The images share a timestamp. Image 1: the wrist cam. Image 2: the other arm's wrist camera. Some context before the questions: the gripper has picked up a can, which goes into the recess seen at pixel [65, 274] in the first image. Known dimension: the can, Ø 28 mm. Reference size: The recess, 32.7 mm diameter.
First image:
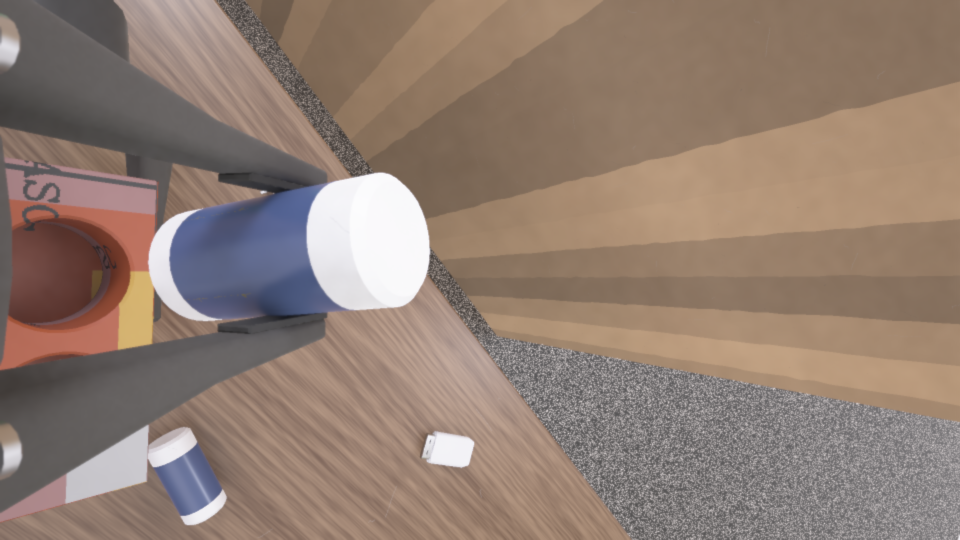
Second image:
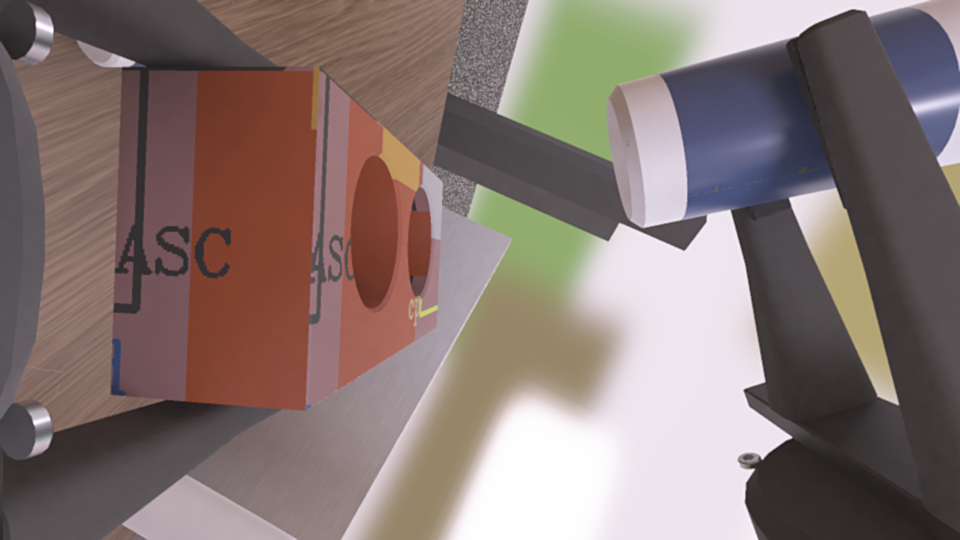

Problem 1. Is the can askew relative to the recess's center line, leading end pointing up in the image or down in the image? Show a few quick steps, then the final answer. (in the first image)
Leading end at (199, 266)
50 mm back along its center line: (359, 244)
If it were straight, that would be at (314, 267)
The difference has a component of 23.4 px up in the image
At about 4.87 px/mm, that's 23.4 / 4.87 = 4.8 mm
Its back end leans asin(4.8 / 50) = 6° that way, so its leading end points down in the image
=> Down
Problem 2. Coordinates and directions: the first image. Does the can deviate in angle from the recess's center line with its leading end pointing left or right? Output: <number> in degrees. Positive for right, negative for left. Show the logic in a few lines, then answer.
Leading end at (199, 266)
50 mm back along its center line: (359, 244)
If it were straight, that would be at (314, 267)
The difference has a component of 49.6 px right
At about 4.08 px/mm, that's 49.6 / 4.08 = 12.2 mm
Its back end leans asin(12.2 / 50) = 14° that way, so its leading end points left
=> -14
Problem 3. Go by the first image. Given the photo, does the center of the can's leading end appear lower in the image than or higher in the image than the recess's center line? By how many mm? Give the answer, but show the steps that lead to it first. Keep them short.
Leading end at (199, 266), recess at (65, 274)
Gap along the axis ≈ 48.9 mm
Pushed straight in, it lands at (130, 266)
Its miss has a component of 7.4 px up in the image
Scale that way ≈ 3.28 px/mm
Offset = 7.4 / 3.28 = 2.3 mm
=> 2.3 mm higher
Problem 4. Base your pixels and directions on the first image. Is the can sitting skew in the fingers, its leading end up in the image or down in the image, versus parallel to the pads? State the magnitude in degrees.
7 degrees down
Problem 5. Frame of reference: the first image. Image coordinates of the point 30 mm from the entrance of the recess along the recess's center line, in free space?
(98, 275)
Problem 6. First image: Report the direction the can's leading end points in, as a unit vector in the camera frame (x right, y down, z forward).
[-0.92, 0.09, 0.39]
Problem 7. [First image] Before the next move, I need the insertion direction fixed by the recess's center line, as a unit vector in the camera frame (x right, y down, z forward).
[-0.80, -0.01, 0.60]
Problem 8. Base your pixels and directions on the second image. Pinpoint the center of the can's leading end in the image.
(618, 160)
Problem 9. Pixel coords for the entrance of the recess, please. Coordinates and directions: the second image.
(380, 233)
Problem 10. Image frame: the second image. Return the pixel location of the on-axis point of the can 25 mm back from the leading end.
(754, 128)
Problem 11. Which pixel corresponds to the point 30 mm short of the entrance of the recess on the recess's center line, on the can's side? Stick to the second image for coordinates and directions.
(519, 238)
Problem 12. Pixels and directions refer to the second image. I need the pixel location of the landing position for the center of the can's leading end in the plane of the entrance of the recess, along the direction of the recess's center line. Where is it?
(379, 155)
